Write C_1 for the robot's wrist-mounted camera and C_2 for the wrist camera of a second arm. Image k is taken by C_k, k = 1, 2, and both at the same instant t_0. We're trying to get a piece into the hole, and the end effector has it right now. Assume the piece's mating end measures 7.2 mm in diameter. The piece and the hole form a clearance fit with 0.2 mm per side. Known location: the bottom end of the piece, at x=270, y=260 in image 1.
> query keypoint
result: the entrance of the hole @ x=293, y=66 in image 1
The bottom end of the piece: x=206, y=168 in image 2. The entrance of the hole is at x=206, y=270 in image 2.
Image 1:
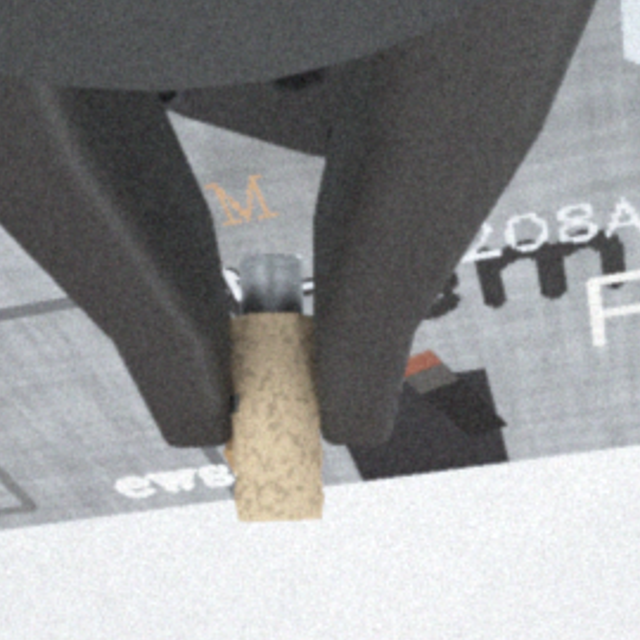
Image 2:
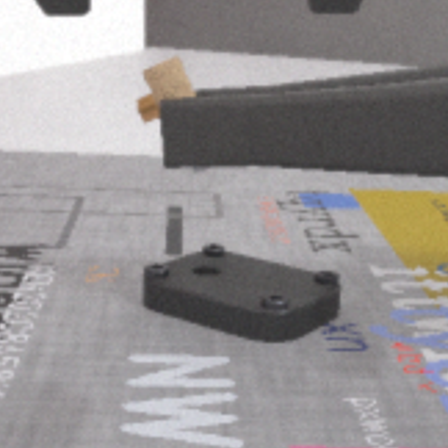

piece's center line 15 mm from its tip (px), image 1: x=275, y=394
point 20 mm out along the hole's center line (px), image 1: x=292, y=201
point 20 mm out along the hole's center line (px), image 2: x=209, y=196
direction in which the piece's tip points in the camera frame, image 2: [0.40, 0.90, 0.17]
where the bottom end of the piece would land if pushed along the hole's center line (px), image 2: x=202, y=267
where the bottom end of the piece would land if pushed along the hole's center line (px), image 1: x=273, y=78
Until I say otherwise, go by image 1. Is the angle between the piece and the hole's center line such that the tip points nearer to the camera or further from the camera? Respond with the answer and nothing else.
nearer
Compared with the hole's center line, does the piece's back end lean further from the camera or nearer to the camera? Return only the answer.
further
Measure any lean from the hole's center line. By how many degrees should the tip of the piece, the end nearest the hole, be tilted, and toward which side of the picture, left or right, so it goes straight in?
3° to the right
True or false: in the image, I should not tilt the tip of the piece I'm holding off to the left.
True
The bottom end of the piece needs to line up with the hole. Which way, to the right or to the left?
right
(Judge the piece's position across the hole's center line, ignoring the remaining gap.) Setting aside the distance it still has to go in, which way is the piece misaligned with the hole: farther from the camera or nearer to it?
Farther
